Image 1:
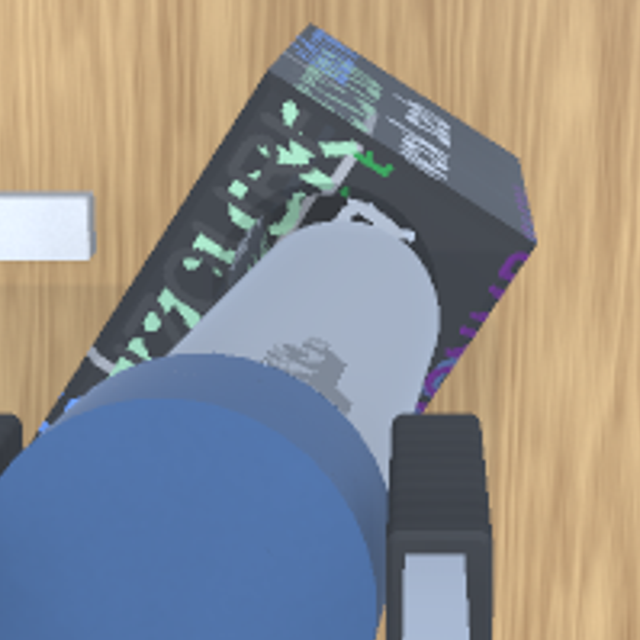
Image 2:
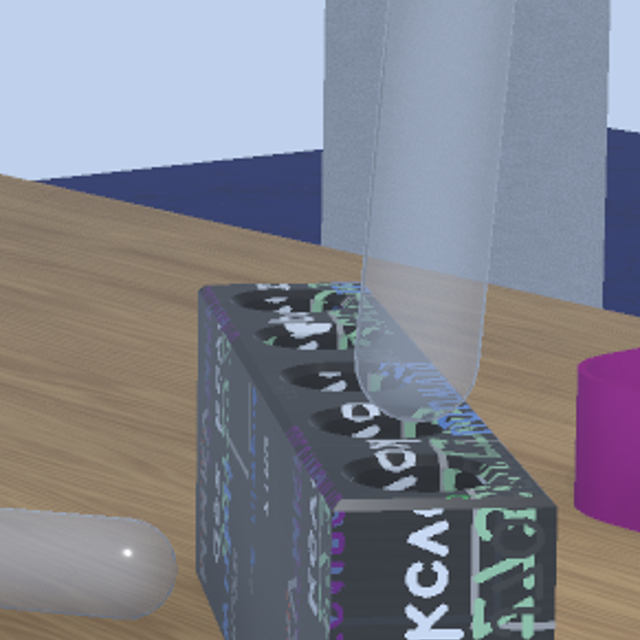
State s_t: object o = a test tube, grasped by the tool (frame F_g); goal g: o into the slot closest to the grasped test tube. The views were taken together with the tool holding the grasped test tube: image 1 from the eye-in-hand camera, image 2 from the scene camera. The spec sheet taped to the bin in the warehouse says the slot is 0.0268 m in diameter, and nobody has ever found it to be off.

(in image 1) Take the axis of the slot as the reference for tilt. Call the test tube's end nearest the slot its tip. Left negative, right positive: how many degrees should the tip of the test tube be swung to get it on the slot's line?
-3°
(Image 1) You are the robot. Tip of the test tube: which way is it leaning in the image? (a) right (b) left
a
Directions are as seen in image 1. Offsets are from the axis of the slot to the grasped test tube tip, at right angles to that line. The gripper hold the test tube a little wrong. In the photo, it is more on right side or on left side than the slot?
Right side
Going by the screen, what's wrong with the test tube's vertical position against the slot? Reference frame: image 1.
It's high
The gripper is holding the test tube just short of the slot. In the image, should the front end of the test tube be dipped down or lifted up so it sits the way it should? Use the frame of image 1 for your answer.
up
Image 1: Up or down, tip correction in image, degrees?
Up 3°
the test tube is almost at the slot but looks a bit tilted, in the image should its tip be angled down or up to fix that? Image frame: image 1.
its tip should be angled up.
